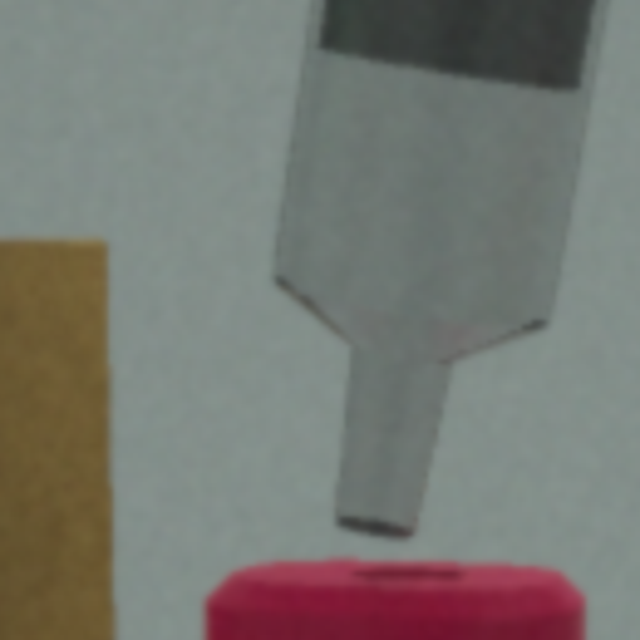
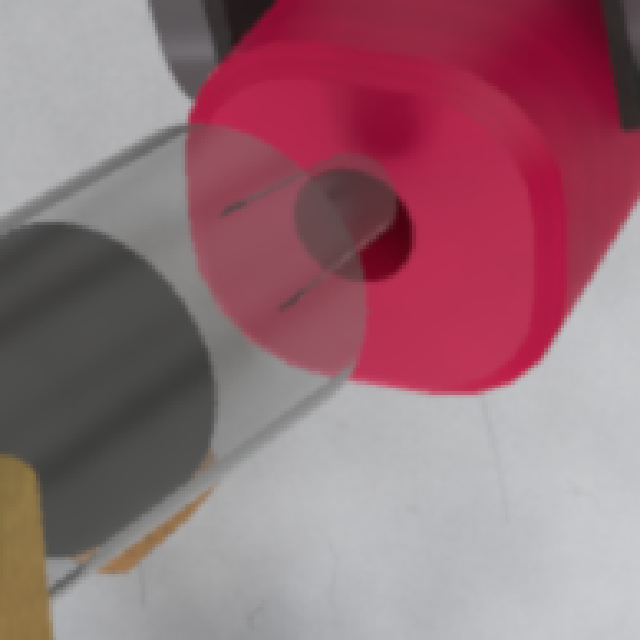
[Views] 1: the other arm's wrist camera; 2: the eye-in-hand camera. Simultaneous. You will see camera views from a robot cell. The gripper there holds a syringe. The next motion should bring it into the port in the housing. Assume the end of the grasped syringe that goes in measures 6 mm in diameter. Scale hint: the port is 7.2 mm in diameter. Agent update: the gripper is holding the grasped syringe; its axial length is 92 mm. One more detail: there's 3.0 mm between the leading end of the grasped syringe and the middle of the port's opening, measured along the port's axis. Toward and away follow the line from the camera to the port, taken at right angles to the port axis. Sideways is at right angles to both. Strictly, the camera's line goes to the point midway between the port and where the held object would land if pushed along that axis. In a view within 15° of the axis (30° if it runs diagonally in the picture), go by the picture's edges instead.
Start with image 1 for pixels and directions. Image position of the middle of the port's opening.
(409, 574)
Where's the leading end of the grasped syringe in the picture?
(374, 527)
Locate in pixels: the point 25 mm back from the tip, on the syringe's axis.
(445, 92)
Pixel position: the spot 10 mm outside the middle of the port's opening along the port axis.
(411, 408)
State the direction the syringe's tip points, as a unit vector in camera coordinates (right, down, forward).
[-0.16, 0.95, 0.26]
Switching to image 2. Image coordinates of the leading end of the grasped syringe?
(357, 193)
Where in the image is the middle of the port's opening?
(353, 225)
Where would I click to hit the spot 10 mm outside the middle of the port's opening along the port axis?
(289, 311)
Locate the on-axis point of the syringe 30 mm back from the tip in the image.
(38, 396)
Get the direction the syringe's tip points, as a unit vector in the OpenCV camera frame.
[0.38, -0.41, 0.83]
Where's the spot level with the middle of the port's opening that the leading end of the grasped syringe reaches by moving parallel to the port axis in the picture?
(376, 169)
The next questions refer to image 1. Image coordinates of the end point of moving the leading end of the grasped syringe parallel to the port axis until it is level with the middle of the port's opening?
(374, 578)
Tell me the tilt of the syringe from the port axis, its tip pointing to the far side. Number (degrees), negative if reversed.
8
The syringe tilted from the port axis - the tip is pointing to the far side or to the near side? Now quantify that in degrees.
Far side, 8 deg
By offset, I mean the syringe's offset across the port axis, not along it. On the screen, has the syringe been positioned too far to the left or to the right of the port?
It has been positioned too far to the left.
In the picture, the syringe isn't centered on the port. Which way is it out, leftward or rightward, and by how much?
Leftward, 2.1 mm
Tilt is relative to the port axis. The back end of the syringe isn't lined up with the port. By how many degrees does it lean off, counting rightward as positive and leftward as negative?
+8°
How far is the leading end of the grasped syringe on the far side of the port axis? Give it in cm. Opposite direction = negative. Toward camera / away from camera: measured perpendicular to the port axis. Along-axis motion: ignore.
-0.35
